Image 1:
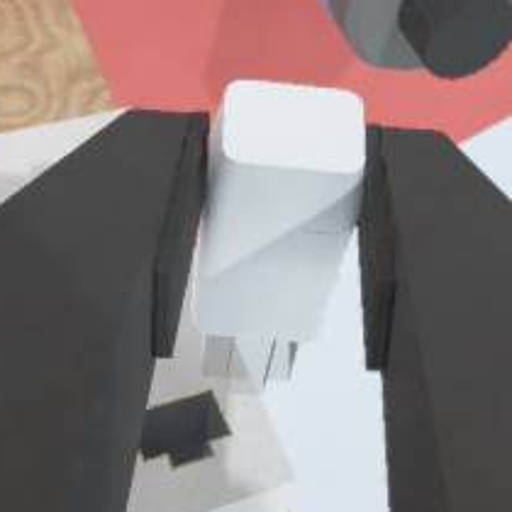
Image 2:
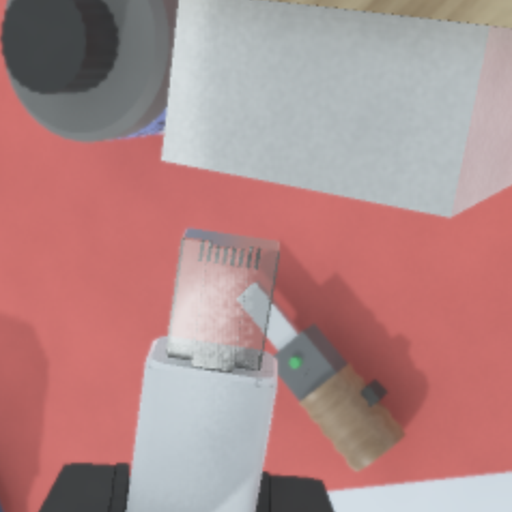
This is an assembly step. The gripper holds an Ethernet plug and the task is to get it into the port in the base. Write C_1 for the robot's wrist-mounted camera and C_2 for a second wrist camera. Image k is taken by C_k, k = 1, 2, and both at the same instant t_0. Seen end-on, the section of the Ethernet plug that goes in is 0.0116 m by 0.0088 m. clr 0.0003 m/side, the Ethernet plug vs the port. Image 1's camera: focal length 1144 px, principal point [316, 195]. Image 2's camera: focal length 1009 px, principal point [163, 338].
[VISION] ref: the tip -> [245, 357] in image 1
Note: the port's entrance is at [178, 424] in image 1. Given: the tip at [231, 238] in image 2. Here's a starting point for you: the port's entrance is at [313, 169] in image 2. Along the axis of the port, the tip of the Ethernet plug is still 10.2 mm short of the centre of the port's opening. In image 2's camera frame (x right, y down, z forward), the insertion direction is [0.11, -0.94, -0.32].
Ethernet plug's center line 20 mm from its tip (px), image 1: [262, 274]
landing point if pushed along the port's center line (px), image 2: [243, 153]
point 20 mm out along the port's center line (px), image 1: [186, 346]
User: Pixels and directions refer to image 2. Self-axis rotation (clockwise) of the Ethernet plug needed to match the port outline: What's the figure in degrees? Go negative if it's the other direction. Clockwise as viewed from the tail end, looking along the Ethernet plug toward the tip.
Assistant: -23.2
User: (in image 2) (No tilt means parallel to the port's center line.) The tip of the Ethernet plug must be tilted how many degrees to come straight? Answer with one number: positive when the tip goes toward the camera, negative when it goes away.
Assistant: +1.9°
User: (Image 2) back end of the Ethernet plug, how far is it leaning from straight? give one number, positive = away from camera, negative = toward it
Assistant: -1.9°
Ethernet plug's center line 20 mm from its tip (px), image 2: [208, 393]
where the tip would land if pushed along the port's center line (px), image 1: [238, 396]
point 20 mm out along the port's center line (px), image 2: [286, 337]
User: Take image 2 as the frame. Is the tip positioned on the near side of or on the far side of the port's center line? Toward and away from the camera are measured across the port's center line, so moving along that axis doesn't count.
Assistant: far side
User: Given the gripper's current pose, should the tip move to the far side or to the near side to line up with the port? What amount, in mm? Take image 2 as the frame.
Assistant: 4.8 mm to the near side
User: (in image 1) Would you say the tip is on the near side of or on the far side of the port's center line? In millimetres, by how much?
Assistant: 5.5 mm to the far side
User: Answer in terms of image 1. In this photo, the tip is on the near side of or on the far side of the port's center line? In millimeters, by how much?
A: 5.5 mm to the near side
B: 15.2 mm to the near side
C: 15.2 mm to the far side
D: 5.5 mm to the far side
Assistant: D
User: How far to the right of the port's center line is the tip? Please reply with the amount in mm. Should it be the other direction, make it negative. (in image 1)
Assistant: 7.6
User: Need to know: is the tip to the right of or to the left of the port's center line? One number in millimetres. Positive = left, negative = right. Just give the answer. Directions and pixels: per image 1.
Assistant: -7.6
